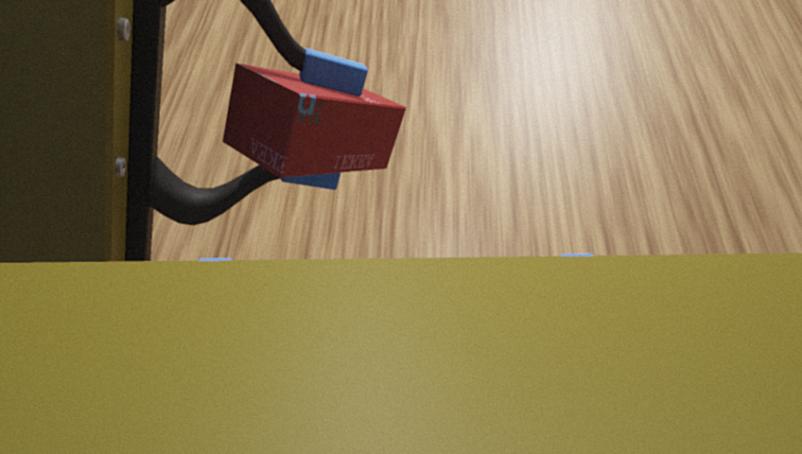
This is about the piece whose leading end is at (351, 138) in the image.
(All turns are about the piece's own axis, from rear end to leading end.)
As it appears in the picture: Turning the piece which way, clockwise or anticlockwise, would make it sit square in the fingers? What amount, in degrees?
3° anticlockwise
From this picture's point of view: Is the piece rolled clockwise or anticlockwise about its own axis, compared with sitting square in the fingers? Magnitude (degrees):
3° clockwise
